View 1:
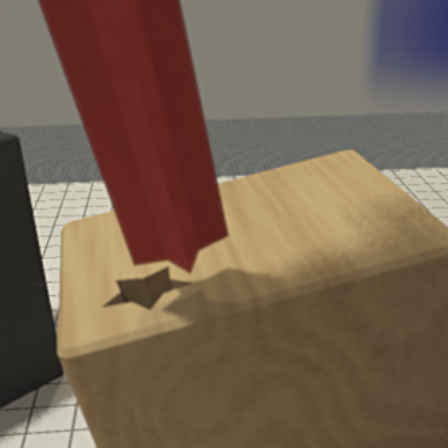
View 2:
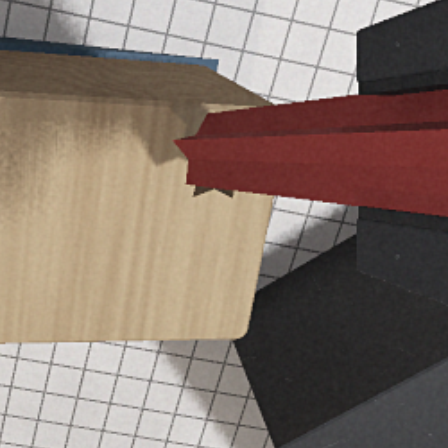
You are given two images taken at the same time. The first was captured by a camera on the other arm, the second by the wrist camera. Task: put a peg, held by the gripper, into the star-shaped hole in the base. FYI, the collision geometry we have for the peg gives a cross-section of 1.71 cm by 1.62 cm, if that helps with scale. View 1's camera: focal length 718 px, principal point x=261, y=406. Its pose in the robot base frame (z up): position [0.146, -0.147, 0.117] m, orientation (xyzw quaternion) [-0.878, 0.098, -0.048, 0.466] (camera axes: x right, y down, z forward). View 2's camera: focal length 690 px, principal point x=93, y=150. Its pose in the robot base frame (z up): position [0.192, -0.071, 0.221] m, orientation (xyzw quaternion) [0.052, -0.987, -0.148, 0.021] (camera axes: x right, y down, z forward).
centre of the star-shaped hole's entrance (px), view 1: x=145, y=288
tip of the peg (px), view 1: x=178, y=244
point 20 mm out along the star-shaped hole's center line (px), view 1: x=114, y=186
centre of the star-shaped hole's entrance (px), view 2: x=217, y=169
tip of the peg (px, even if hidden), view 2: x=205, y=152
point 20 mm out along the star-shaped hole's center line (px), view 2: x=250, y=199
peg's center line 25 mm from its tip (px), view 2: x=257, y=152
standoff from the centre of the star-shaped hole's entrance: 10 mm
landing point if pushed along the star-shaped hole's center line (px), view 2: x=191, y=140
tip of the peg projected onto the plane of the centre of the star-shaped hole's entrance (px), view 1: x=192, y=294

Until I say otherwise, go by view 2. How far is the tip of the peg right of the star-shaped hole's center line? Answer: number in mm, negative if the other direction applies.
-7

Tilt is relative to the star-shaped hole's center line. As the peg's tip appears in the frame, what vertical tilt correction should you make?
Tip tilted up

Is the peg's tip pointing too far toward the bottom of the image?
Yes

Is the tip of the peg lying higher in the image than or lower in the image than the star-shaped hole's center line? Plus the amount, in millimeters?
8 mm higher

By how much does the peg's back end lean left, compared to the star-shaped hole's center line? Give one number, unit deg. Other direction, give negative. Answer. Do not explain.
-3.1
